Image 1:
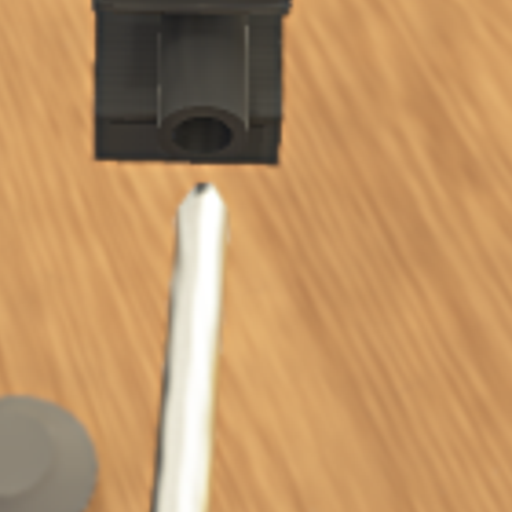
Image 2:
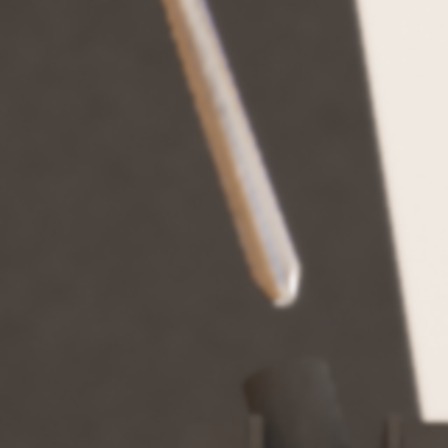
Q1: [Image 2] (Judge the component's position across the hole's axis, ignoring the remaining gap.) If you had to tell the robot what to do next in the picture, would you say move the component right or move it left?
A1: I'd say move it left.
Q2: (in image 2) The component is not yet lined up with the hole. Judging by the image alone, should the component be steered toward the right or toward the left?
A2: Toward the left
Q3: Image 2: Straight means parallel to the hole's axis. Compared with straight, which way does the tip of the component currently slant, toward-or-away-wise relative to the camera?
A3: Toward the camera
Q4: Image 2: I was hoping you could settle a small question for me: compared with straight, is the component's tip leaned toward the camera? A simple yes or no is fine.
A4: Yes
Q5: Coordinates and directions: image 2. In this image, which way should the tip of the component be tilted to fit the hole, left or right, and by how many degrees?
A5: Left, 4 degrees
